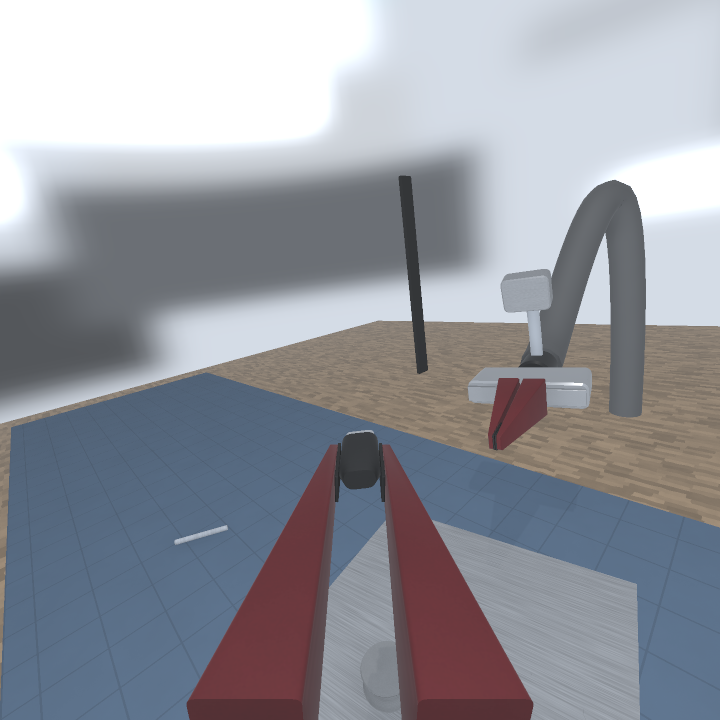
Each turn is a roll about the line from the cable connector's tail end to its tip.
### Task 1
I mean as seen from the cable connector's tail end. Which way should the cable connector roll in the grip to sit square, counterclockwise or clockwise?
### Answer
Clockwise

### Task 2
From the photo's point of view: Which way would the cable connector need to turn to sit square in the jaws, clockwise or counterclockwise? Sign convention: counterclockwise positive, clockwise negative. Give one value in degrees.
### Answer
-7

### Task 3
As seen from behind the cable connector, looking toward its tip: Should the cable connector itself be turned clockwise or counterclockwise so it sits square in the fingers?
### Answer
Clockwise

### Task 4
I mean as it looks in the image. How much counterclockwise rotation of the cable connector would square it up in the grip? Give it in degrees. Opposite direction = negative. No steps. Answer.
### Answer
-7

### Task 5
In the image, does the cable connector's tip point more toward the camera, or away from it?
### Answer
Away
